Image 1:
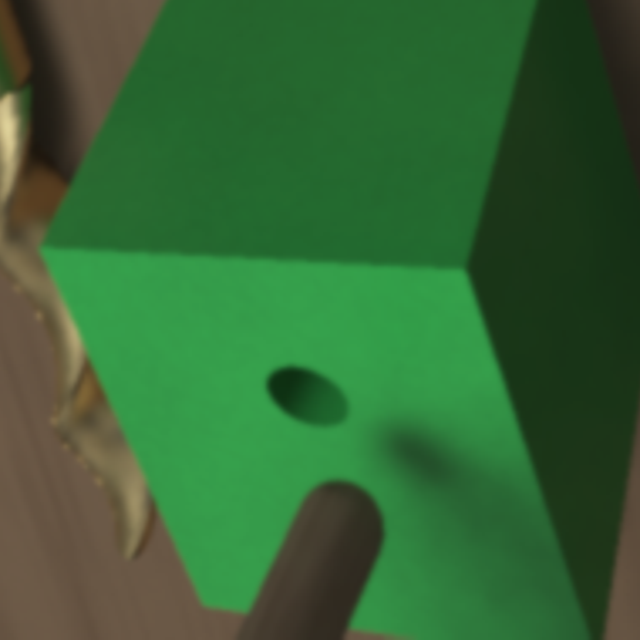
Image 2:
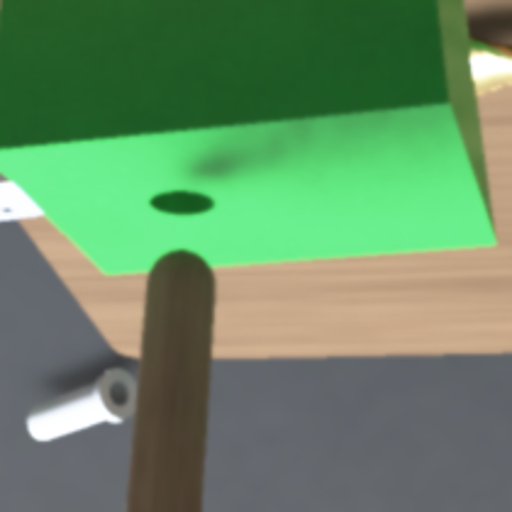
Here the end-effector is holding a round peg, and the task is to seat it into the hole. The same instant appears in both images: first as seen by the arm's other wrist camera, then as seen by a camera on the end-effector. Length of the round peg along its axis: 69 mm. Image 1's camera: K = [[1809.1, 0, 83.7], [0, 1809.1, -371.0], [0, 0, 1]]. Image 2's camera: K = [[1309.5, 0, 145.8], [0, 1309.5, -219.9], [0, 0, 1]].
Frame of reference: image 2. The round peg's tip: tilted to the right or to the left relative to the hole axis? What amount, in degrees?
Right, 4 degrees
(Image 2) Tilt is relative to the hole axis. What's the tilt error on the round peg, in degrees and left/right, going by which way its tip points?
4° right
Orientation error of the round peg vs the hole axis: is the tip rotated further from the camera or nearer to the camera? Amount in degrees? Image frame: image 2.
Nearer, 6 degrees
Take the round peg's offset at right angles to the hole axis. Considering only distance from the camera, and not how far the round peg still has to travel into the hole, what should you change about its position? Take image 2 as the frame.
Move it farther from the camera
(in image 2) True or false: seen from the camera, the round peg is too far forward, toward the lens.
True
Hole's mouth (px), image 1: [307, 396]
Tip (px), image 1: [355, 493]
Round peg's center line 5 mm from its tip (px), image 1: [326, 559]
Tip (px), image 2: [184, 250]
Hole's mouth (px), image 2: [182, 203]
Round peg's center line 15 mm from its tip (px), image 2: [167, 463]
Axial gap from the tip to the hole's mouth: 5.6 mm
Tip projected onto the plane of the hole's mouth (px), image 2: [185, 181]
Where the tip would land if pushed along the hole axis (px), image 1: [377, 419]
